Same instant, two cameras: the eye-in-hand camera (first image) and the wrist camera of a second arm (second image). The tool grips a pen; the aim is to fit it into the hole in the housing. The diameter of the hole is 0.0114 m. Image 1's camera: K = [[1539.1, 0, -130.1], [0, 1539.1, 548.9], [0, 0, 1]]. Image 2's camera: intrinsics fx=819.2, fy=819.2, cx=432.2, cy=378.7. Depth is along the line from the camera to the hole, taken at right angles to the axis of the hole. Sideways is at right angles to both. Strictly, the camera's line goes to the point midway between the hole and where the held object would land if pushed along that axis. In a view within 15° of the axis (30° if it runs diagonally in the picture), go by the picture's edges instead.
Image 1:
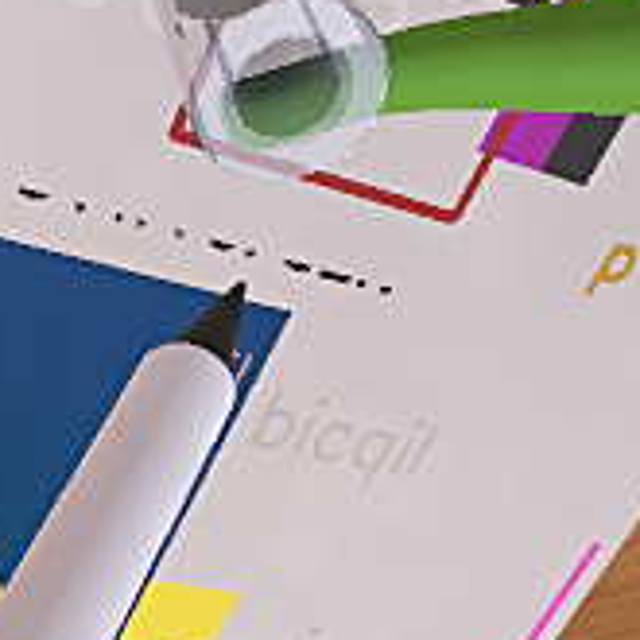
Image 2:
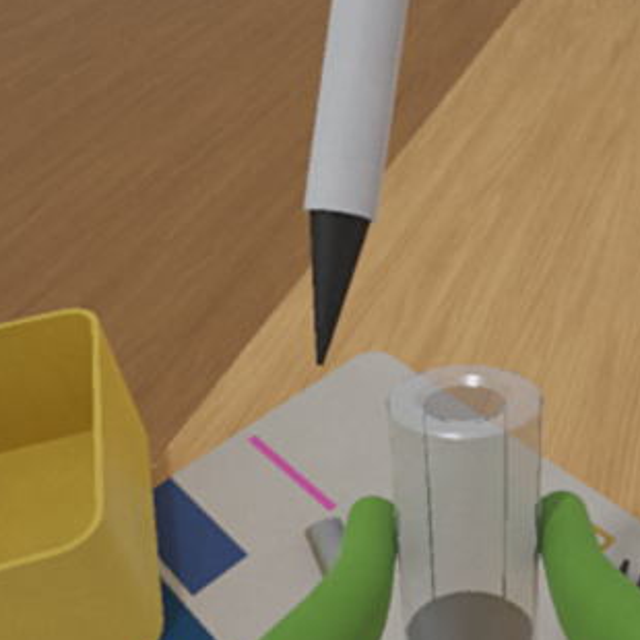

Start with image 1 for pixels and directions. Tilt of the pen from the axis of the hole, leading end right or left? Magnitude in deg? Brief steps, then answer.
Leading end at [242, 284]
50 mm back along its center line: [99, 541]
If it were straight, that would be at [334, 576]
The difference has a component of 206.1 px left
At about 10.7 px/mm, that's 206.1 / 10.7 = 19.3 mm
Its back end leans asin(19.3 / 50) = 23° that way, so its leading end points right
So: Right, 23°
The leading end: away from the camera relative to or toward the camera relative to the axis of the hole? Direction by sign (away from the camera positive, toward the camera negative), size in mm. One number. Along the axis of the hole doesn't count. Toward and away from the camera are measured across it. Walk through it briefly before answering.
Image 1: leading end at [242, 284], hole at [288, 93]
Image 2: leading end at [319, 365], hole at [464, 396]
Let g be the gap along the axis, d the offset away from image 1's camera, and s the offset to the right in image 1
s ≈ -11.7 mm
In image 1 it looks 17.6 mm out along the axis: 0.49 g + 0.87 d + 0.06 s = 17.6
In image 2 it looks 5.2 mm out along the axis: 0.89 g - 0.02 d - 0.46 s = 5.2
Solving: g = 0.3 mm, d = 20.9 mm
So: 20.9
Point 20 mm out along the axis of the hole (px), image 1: [328, 186]
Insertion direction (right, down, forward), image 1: [0.01, -0.67, 0.74]
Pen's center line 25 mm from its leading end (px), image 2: [343, 197]
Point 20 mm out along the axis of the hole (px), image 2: [460, 255]
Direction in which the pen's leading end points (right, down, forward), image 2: [-0.14, 0.99, 0.05]
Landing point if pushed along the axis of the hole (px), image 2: [320, 367]
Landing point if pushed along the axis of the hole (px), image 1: [241, 282]
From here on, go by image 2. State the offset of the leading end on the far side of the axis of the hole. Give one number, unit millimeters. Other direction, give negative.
12.7
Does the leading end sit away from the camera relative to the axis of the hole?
Yes
